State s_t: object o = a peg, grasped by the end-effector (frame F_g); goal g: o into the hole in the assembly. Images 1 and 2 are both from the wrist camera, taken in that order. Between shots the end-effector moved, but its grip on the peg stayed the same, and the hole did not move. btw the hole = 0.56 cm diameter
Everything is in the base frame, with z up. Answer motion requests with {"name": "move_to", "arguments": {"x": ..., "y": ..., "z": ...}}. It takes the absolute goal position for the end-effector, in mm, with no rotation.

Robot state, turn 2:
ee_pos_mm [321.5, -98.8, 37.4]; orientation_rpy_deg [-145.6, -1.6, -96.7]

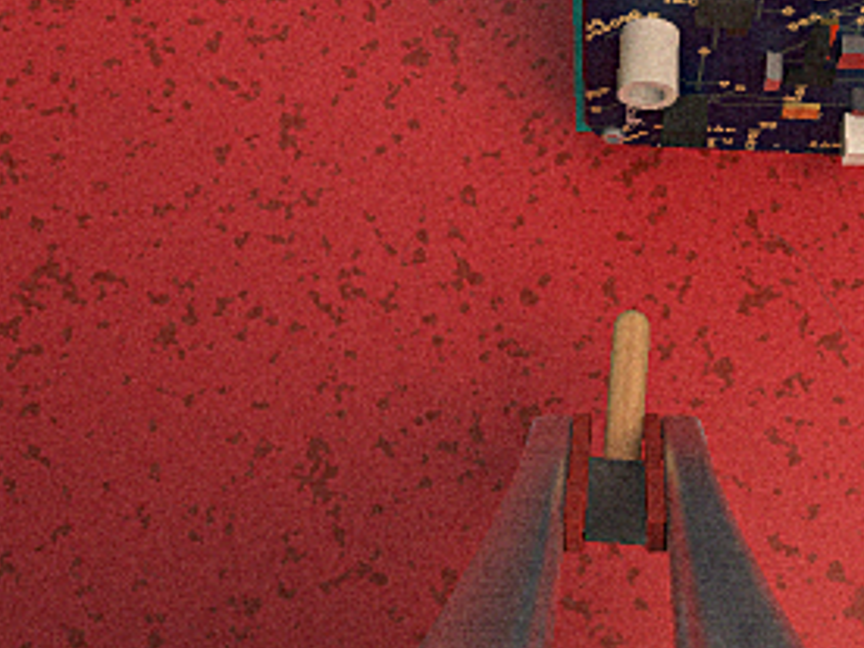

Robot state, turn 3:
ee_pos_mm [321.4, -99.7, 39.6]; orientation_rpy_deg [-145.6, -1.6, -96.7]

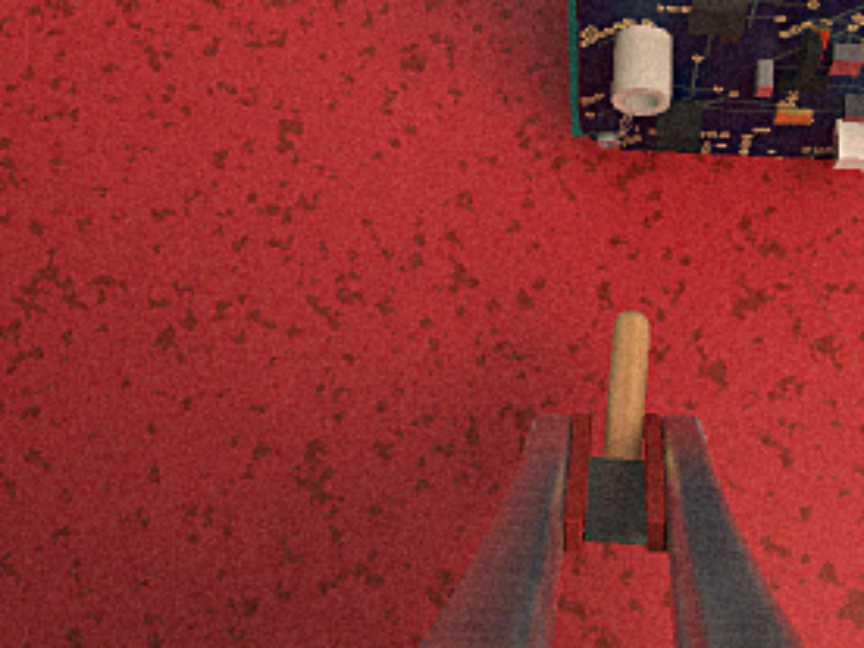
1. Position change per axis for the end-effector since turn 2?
[-0.1, -0.9, 2.2]
